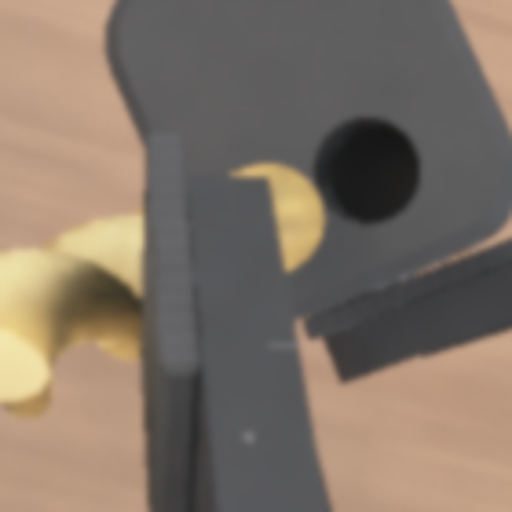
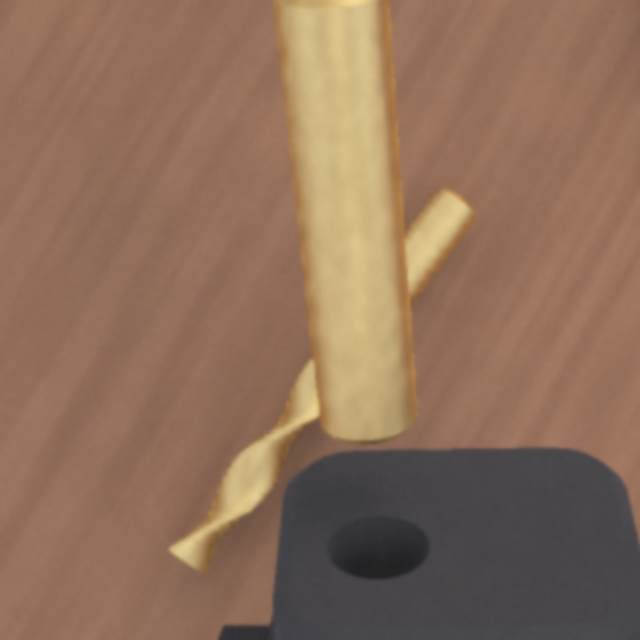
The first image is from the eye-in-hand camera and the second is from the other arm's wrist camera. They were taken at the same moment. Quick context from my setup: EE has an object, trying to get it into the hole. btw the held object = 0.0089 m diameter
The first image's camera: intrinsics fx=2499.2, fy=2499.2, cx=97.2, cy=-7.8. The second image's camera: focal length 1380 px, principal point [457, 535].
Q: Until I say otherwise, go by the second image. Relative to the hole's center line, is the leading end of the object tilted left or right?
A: right

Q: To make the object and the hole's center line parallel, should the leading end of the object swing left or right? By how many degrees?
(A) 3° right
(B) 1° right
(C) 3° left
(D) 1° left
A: C

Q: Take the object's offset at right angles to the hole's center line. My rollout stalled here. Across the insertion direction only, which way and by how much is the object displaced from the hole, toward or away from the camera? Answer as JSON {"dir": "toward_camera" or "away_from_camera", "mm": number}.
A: {"dir": "away_from_camera", "mm": 8.5}

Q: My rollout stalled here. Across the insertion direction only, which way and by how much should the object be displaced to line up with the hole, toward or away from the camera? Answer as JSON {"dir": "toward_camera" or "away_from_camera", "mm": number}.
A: {"dir": "toward_camera", "mm": 8.5}

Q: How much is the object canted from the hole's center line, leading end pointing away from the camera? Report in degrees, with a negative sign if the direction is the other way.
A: -7

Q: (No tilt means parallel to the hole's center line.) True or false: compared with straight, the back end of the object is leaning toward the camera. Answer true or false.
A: false
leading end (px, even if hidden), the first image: [271, 217]
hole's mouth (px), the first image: [367, 170]
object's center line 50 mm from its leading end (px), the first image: [128, 282]
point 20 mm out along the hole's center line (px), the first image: [352, 162]
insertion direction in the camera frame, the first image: [0.16, 0.10, 0.98]
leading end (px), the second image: [369, 426]
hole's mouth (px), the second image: [378, 546]
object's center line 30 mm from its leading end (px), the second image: [339, 92]
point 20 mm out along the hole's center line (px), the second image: [371, 353]
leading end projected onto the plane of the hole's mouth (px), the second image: [372, 491]
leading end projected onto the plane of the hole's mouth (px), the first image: [279, 218]

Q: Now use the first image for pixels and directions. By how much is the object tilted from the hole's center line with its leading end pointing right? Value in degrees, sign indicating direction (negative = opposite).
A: 5
